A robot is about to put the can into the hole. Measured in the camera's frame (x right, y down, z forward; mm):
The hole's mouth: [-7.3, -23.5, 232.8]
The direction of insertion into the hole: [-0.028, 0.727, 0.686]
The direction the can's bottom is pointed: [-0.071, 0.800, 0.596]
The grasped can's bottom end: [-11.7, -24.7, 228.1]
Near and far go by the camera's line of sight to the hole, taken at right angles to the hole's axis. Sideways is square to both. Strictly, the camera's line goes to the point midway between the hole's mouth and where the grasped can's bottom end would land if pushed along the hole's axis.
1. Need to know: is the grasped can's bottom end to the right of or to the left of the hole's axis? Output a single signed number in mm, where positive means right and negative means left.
-5
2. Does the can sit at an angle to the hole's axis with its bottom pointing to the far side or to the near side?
Near side
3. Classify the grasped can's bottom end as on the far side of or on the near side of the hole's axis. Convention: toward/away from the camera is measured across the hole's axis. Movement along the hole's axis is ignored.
Near side
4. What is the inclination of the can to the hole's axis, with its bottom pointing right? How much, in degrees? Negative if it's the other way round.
-3
